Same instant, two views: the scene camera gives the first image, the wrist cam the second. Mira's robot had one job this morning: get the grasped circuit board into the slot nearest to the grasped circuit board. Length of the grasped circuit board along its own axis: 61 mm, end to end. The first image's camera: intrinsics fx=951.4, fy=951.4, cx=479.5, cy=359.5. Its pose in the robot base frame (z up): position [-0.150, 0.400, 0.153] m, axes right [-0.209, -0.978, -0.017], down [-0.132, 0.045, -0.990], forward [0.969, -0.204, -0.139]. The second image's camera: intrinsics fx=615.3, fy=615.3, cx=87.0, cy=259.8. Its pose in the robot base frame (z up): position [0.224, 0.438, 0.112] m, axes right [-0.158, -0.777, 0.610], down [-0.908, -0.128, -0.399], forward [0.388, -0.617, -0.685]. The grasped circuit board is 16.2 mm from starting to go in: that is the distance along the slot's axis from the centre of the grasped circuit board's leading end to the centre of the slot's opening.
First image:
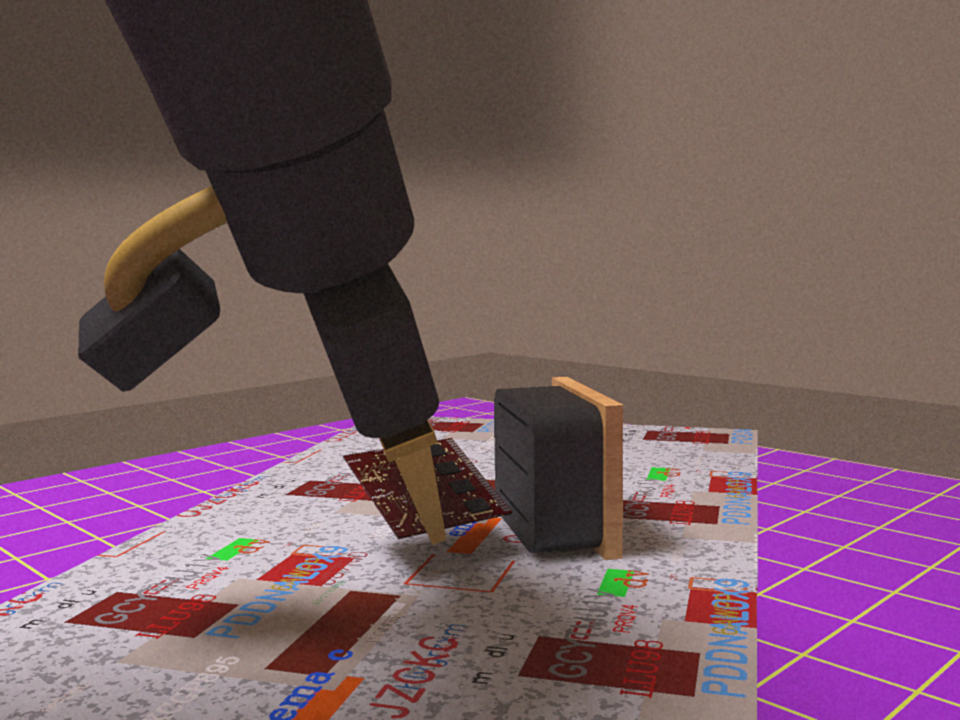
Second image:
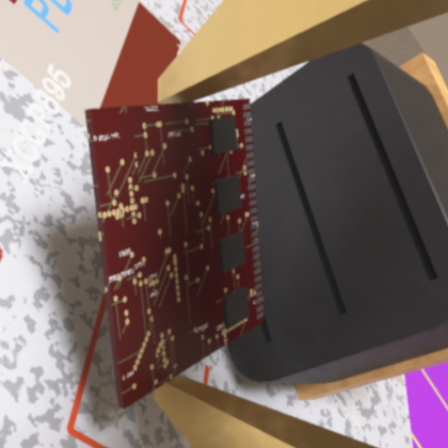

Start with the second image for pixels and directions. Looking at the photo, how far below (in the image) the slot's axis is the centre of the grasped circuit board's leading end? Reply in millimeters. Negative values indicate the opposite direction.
+4.3

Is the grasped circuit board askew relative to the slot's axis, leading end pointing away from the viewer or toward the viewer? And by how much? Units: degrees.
15 degrees away

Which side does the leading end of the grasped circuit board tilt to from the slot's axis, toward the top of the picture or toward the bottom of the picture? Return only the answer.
Up

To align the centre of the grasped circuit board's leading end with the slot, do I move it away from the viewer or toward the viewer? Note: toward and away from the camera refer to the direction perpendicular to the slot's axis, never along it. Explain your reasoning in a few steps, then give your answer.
The second image: leading end at [254, 213], slot at [308, 212]
The first image: leading end at [480, 474], slot at [512, 459]
Let g be the gap along the axis, d the offset away from the second image's camera, and s the offset downward in the second image
s ≈ 4.3 mm
In the second image it looks 12.3 mm out along the axis: 0.56 g + 0.83 d - 0.02 s = 12.3
In the first image it looks 16.0 mm out along the axis: 0.97 g + 0.19 d - 0.13 s = 16.0
Solving: g = 16.3 mm, d = 3.9 mm
Answer: Toward

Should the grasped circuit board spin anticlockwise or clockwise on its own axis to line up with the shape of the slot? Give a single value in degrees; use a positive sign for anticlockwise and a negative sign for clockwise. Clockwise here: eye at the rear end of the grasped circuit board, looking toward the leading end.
+27

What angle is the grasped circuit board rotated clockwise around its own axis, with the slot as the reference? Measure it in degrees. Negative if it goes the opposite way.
+27
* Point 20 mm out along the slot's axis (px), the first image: [472, 462]
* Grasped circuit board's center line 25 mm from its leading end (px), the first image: [436, 482]
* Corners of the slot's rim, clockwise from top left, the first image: [499, 445], [527, 472], [527, 476], [499, 448]
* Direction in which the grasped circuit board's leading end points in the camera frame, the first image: [0.83, -0.09, 0.55]
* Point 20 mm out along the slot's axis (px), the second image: [263, 197]
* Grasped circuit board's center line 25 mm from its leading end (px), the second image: [204, 231]
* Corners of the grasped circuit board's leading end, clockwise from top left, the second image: [244, 102], [250, 101], [264, 317], [258, 316]
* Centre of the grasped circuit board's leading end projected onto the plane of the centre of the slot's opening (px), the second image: [290, 223]
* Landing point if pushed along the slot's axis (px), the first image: [513, 472]

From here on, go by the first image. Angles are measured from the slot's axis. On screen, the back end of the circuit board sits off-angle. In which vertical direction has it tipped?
Down

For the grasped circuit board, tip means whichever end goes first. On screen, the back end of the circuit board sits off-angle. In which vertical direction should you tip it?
Up
